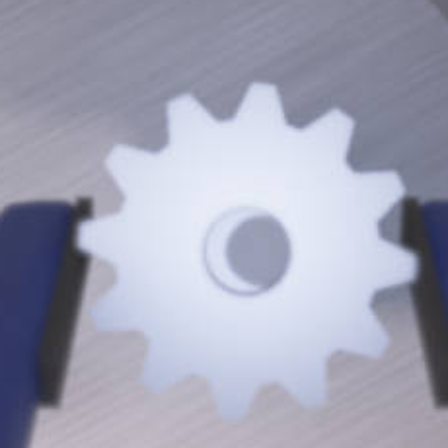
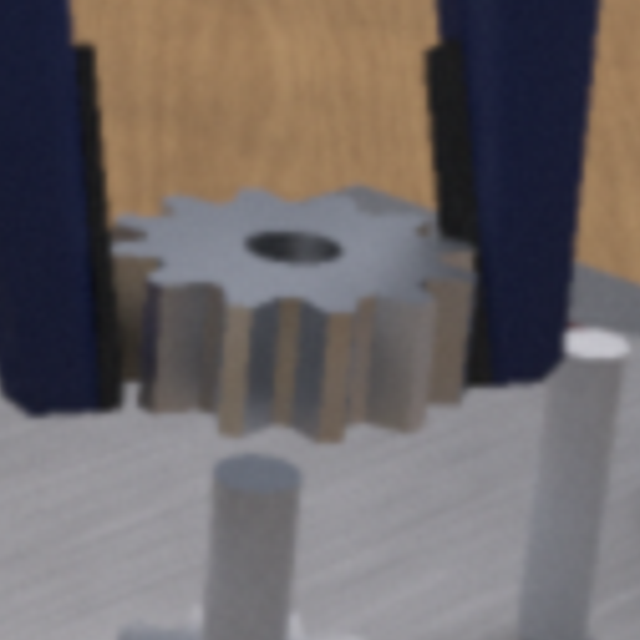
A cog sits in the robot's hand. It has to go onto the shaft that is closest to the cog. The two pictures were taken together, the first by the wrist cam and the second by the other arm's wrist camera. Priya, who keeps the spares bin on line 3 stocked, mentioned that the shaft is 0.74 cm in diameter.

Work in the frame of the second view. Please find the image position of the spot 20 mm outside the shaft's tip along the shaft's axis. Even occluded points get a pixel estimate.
[275, 247]
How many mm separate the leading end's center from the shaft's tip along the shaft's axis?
9.1 mm
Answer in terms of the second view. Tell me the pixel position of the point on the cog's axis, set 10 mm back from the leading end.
[293, 256]
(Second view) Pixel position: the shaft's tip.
[257, 473]
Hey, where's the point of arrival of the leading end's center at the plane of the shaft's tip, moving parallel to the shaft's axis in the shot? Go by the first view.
[246, 249]
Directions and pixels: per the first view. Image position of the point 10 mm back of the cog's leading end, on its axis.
[247, 251]
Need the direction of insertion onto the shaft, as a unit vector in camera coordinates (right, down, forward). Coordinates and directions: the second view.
[-0.09, 0.91, 0.40]
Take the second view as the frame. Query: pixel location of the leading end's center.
[283, 371]
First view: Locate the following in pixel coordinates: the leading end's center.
[247, 249]
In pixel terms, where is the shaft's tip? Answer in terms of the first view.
[262, 250]
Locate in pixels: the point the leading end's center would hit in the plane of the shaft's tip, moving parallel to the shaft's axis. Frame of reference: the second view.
[275, 472]
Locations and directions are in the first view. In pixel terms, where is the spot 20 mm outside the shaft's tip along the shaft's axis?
[265, 250]
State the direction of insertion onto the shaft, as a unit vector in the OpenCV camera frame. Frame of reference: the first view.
[-0.01, 0.06, 1.00]
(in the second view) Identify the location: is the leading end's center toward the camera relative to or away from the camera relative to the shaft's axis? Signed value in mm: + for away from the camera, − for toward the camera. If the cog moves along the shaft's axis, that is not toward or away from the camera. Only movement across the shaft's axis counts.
0.5
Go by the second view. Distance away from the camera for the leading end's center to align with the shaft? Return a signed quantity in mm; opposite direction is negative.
-0.5
